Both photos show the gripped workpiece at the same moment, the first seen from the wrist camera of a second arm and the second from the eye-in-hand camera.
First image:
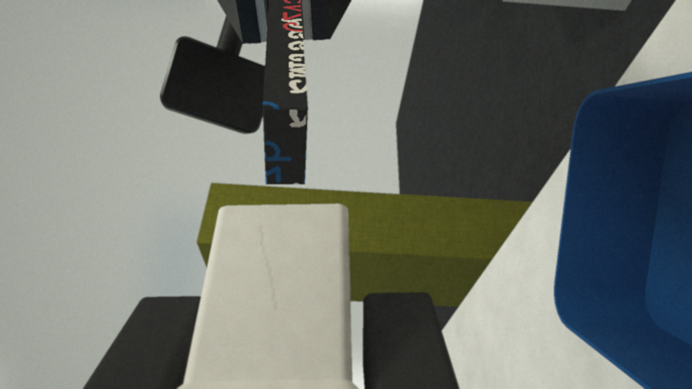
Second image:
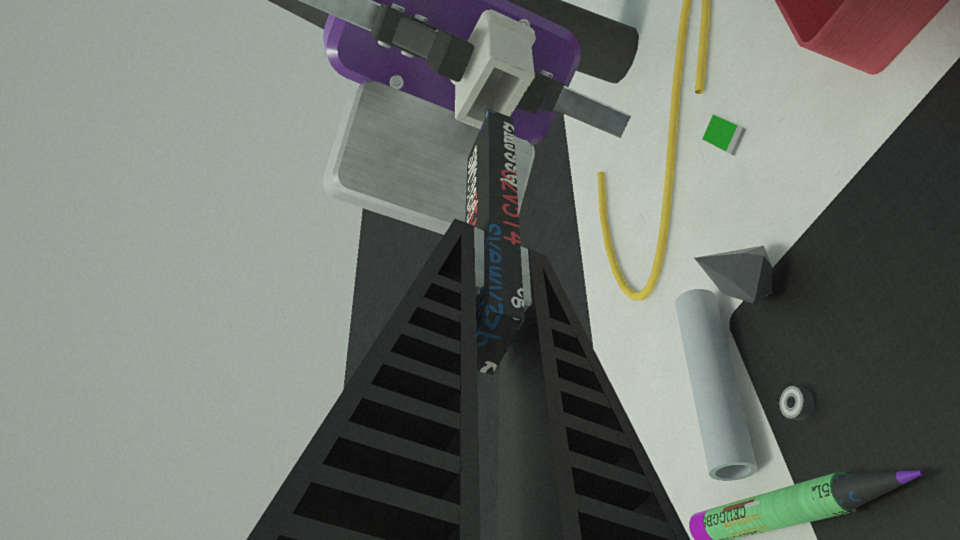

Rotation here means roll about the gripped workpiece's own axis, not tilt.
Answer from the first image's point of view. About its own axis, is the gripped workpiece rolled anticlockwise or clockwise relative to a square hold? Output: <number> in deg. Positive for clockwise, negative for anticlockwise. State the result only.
6

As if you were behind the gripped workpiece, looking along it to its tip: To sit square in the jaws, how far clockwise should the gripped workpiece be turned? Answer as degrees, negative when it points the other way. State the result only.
6

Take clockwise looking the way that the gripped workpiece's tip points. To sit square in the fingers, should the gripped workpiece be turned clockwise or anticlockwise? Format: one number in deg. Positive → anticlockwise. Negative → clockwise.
-6

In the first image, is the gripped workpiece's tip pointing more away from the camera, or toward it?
Toward

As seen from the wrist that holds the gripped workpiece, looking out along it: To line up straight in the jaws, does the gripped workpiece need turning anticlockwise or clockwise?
Clockwise
